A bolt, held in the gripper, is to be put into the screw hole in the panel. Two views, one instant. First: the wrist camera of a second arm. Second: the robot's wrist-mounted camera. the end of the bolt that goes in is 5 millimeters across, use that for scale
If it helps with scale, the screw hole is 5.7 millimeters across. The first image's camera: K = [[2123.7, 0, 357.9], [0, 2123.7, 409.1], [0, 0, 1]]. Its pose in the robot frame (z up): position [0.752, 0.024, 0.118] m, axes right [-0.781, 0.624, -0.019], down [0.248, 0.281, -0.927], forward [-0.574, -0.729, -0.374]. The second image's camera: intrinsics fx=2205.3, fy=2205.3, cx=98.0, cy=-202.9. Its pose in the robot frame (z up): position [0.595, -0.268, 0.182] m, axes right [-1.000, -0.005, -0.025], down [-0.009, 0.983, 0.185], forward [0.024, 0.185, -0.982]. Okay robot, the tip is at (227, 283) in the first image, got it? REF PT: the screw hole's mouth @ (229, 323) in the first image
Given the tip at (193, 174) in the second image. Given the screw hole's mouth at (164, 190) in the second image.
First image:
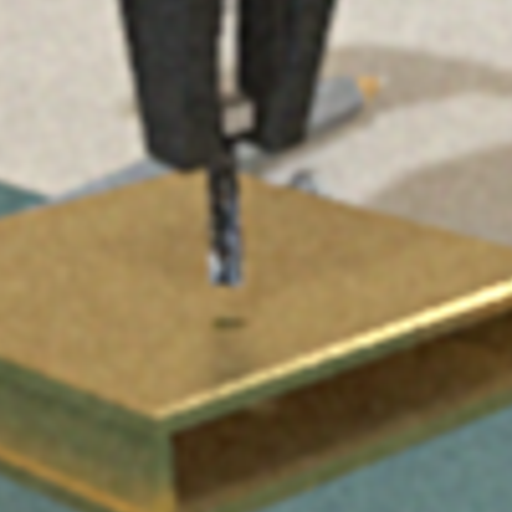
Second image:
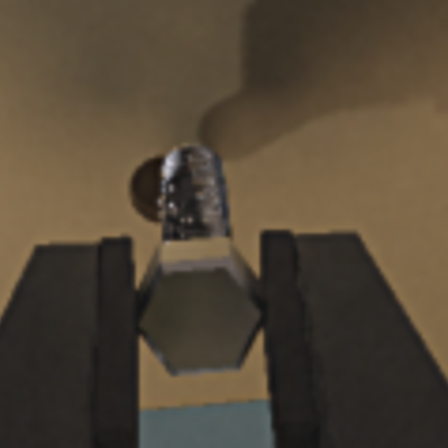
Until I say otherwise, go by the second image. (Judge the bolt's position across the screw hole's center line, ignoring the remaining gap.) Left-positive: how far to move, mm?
2.2 mm
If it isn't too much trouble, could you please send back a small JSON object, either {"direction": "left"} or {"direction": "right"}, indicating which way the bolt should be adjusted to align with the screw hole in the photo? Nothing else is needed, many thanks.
{"direction": "left"}
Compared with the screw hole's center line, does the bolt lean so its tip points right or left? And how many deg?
0°
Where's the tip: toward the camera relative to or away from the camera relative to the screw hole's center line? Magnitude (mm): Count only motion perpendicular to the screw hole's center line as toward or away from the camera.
toward, 3.0 mm
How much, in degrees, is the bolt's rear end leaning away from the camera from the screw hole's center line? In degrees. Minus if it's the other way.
0
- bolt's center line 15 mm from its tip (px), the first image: (222, 179)
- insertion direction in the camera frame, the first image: [0.02, 0.93, 0.37]
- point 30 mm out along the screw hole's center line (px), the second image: (166, 357)
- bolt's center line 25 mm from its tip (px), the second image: (199, 310)
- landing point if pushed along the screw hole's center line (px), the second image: (192, 152)
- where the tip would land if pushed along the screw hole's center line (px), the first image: (228, 315)
